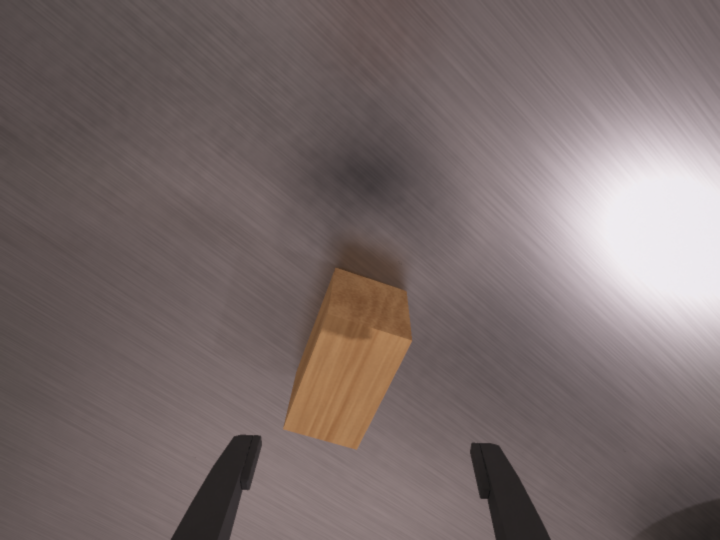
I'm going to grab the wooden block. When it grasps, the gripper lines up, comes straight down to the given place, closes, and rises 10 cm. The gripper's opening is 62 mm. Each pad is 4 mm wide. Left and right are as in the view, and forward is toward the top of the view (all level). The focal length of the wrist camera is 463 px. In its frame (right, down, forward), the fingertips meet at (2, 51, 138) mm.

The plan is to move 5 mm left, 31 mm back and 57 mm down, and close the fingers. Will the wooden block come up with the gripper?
Yes

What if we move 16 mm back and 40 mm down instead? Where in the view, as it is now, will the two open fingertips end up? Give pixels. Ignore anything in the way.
(288, 388) and (447, 393)

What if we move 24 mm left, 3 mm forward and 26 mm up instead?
(142, 511) and (393, 521)

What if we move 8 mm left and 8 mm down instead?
(243, 419) and (440, 426)

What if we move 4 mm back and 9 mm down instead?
(269, 426) and (464, 432)

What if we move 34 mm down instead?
(282, 365) and (453, 370)

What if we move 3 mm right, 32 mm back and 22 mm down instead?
(292, 454) and (459, 460)

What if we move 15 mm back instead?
(266, 473) and (464, 480)
